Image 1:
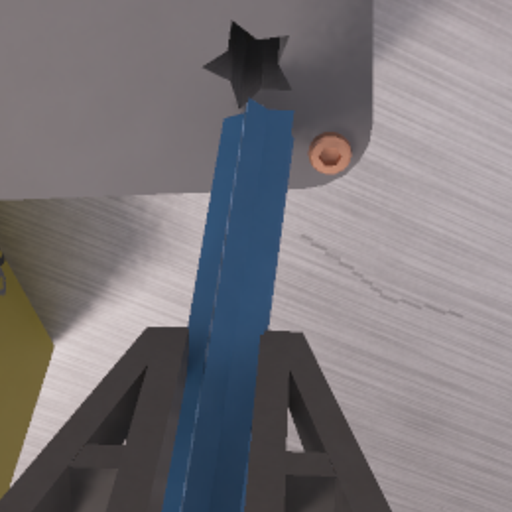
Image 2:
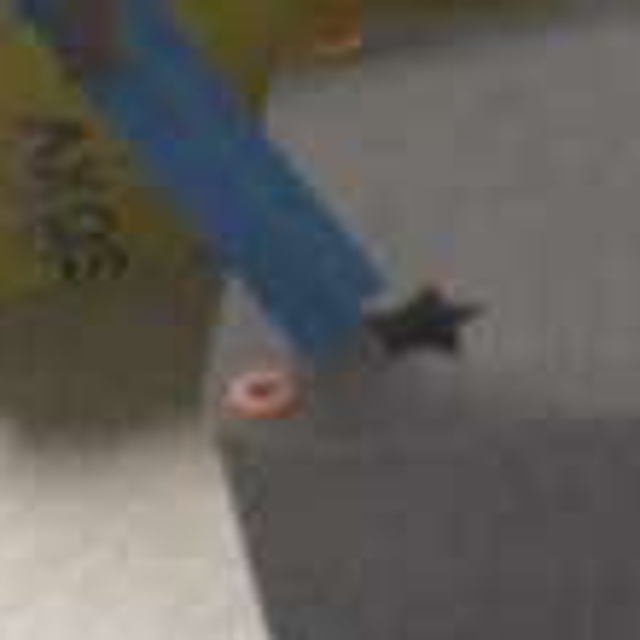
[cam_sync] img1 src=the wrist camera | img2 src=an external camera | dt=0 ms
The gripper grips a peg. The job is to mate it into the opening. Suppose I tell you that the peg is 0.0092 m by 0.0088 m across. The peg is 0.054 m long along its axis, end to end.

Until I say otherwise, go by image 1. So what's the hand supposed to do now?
Tilt the peg's tail end 3 deg right and 28 deg toward the camera, pivoting on its tip. Roll it 4 deg counterclockwise, as seen from its tail end. Move the peg 2.1 mm left and 6.1 mm toward the camera. Then guide it straight in.
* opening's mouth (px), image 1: [250, 65]
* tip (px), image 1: [262, 120]
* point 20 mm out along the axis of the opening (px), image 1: [242, 142]
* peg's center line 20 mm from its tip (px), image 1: [241, 262]
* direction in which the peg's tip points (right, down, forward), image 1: [0.11, -0.89, 0.44]
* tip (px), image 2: [340, 318]
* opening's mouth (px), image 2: [422, 324]
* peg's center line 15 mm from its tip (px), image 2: [229, 182]
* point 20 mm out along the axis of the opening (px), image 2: [378, 126]
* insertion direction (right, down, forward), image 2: [0.08, 0.81, 0.58]
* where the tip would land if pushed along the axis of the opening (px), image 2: [345, 339]
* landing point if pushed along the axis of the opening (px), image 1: [263, 112]
